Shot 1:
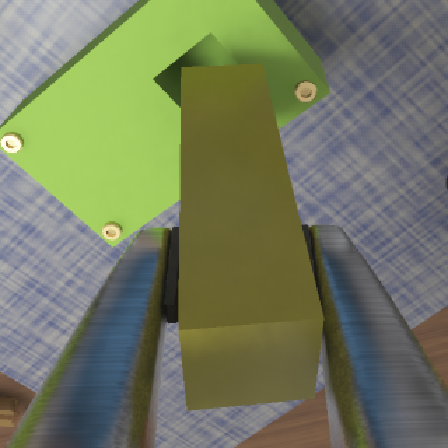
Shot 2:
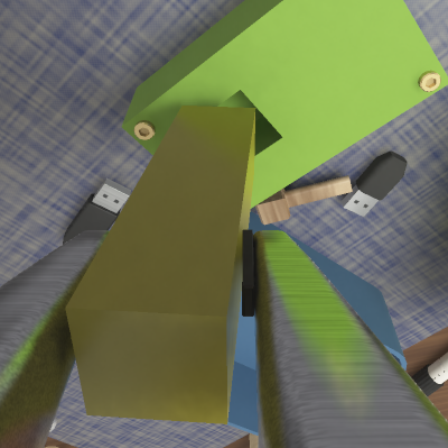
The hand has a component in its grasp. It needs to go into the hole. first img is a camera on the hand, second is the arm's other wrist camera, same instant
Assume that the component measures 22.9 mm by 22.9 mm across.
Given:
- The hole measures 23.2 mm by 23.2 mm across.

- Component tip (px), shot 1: (223, 100)
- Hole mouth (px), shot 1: (206, 84)
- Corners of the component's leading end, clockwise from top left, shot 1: (181, 67), (262, 63), (261, 130), (185, 134)
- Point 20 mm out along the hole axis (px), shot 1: (201, 112)
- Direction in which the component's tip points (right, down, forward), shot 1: [-0.10, -0.55, 0.83]
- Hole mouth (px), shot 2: (235, 133)
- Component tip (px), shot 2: (219, 140)
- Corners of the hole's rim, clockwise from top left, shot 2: (186, 129), (240, 89), (282, 137), (230, 172)
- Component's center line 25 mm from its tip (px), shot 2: (208, 178)
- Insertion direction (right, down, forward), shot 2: [-0.05, -0.53, 0.84]
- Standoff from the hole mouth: 7.4 mm
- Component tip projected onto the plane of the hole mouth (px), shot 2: (219, 128)
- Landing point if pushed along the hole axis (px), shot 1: (224, 90)

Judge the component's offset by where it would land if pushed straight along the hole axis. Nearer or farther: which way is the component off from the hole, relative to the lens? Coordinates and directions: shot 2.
Nearer

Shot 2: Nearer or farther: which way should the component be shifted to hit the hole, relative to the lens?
Farther

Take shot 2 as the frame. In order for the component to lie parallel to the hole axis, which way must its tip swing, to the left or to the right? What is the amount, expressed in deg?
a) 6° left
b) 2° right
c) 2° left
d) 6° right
a

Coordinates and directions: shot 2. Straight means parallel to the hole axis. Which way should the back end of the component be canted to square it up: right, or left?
It should be canted right.

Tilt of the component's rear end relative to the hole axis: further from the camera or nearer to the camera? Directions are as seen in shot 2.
Nearer

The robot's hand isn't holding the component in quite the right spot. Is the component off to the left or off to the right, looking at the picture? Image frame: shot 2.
It's off to the left.

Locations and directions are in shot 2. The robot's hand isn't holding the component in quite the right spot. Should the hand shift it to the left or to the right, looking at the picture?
It should shift it to the right.

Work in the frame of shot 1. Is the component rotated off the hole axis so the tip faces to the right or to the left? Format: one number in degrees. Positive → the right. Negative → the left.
-7

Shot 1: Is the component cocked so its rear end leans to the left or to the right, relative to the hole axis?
Right
